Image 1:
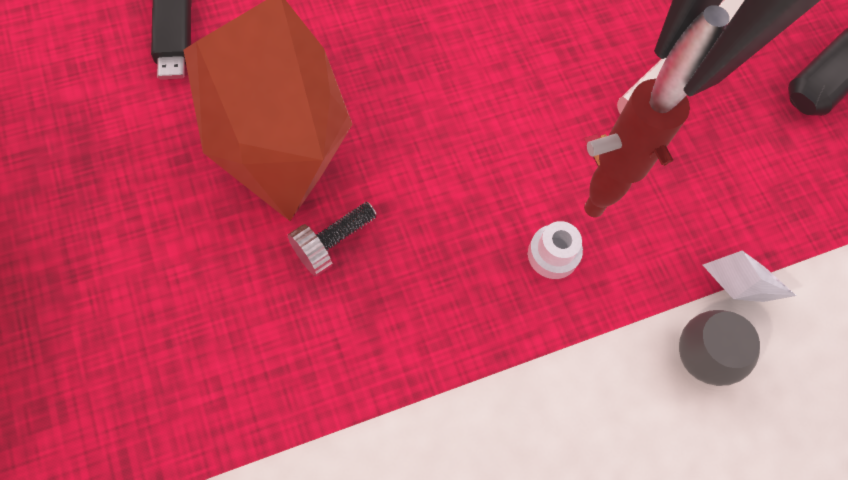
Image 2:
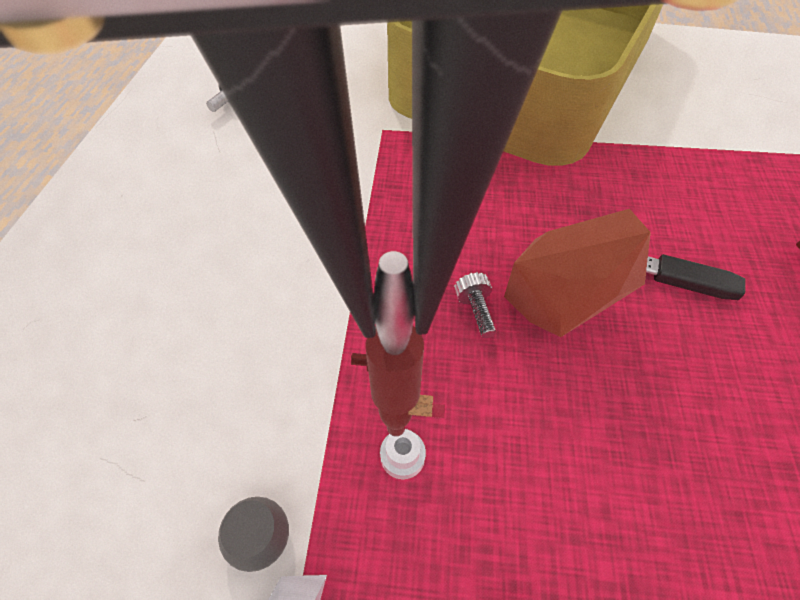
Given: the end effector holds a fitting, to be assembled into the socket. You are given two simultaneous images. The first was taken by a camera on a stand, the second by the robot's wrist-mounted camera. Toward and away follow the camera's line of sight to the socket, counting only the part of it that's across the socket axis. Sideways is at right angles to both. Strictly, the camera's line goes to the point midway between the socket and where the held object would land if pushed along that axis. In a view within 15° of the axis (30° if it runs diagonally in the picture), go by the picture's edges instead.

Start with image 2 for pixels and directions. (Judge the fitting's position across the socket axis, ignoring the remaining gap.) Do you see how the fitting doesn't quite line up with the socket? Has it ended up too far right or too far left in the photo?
It's ended up too far left.
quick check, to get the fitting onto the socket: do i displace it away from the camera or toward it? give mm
away from the camera, 2.0 mm
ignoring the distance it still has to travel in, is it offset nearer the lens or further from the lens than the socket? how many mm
nearer the lens, 2.0 mm
